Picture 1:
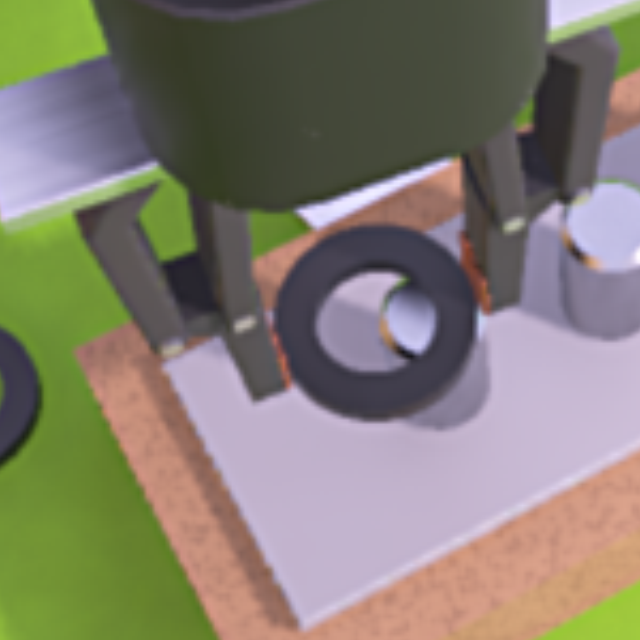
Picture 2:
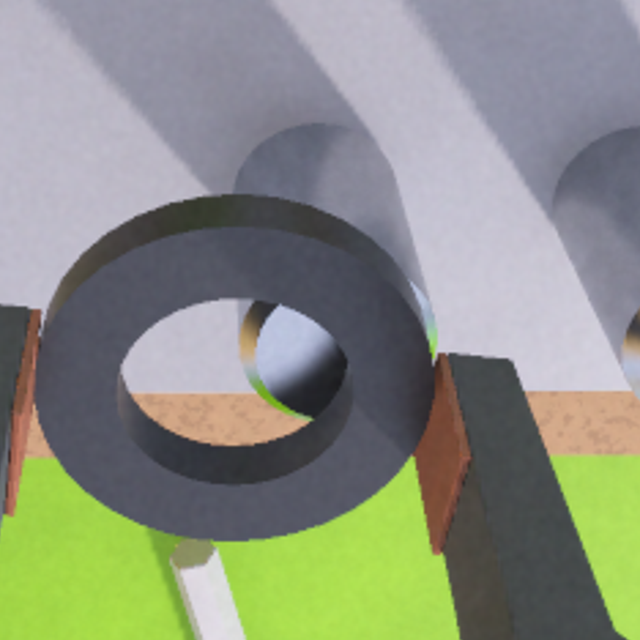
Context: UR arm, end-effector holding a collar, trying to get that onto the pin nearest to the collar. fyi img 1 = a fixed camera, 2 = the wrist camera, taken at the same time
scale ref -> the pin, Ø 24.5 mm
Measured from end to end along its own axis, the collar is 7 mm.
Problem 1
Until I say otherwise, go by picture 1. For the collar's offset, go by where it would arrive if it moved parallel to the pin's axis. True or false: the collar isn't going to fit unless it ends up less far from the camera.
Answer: False

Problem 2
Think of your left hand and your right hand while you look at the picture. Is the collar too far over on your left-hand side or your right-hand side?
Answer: It's too far over on the left-hand side.

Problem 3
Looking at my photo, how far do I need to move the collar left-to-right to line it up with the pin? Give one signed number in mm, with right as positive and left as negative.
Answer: +12.6 mm

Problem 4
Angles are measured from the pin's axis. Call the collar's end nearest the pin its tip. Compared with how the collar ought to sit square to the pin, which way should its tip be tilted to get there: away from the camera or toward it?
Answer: Toward it

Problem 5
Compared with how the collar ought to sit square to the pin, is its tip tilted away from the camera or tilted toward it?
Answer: Away from the camera

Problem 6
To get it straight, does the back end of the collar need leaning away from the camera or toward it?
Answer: Away from the camera
